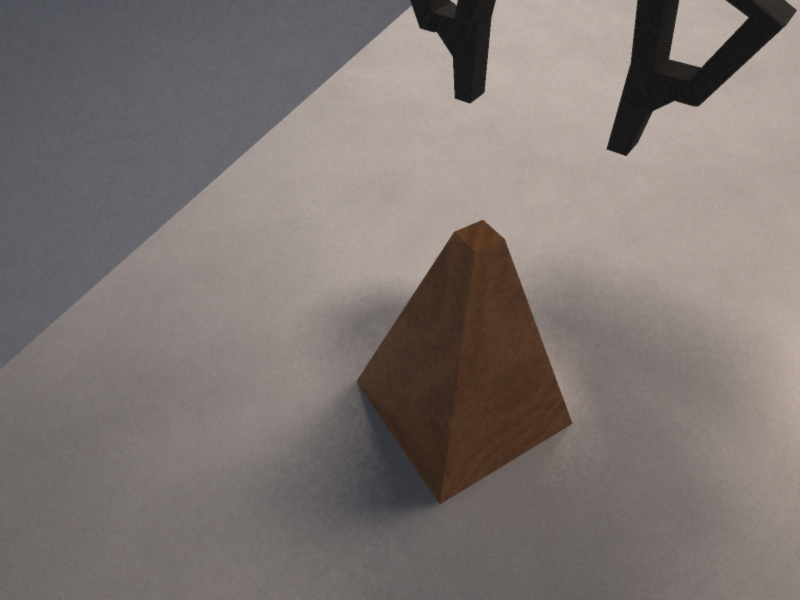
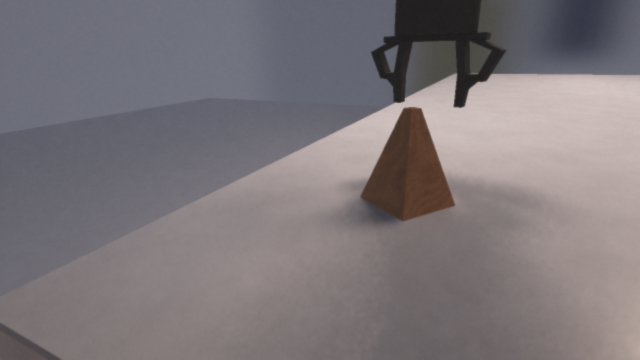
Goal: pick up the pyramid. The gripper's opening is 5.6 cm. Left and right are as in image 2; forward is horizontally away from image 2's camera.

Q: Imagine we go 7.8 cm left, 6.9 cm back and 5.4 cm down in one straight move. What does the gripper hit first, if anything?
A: The pyramid
